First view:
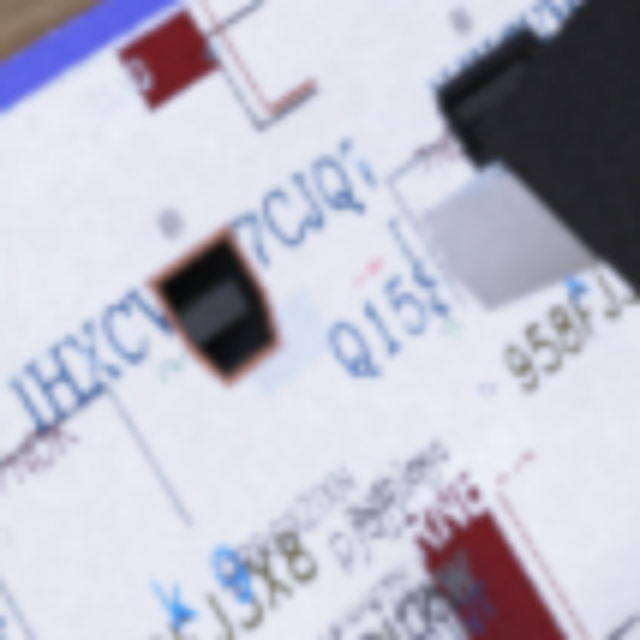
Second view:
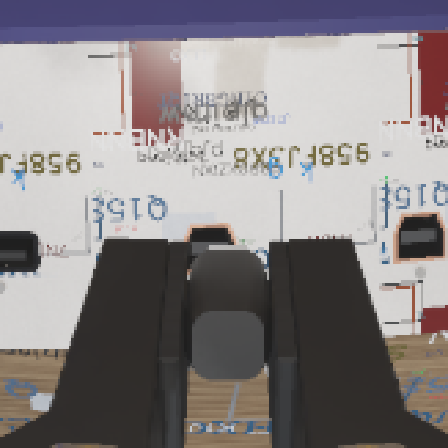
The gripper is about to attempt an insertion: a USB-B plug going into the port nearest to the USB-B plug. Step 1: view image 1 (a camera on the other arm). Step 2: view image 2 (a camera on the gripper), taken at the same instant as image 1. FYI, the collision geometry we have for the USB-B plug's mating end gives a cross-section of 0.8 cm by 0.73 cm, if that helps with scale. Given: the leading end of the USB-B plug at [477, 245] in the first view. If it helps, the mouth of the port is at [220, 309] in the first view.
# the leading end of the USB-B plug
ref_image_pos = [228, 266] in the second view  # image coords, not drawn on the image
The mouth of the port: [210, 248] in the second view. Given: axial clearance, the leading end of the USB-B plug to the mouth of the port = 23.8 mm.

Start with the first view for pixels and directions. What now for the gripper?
Swing the USB-B plug's tail end 3 deg closer to the camera, pivoting on its tip. Shift the USB-B plug 3 mm up in the image and 2 mm farther from the camera. Then slide it straight in.
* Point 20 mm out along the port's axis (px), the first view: [429, 213]
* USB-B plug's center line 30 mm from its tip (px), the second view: [228, 324]
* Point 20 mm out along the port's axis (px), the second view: [213, 278]
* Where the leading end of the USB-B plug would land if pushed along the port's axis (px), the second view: [222, 233]
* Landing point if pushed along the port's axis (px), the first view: [223, 358]
